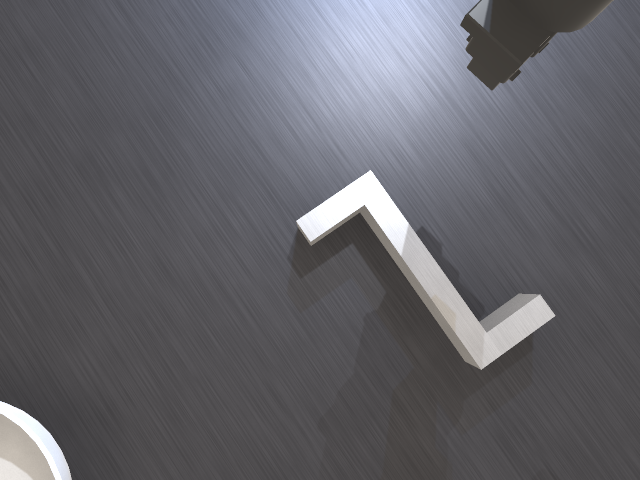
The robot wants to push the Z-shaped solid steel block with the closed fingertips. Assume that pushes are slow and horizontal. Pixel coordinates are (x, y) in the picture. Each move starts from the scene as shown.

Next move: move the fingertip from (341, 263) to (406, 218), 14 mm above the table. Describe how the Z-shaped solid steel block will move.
It slides, and turns clockwise by about 20° (seen from above).

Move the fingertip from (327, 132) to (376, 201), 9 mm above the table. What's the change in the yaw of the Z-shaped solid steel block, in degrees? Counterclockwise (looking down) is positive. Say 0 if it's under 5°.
0

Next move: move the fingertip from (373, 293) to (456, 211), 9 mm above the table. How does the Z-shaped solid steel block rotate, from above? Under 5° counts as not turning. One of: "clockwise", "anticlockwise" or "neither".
clockwise
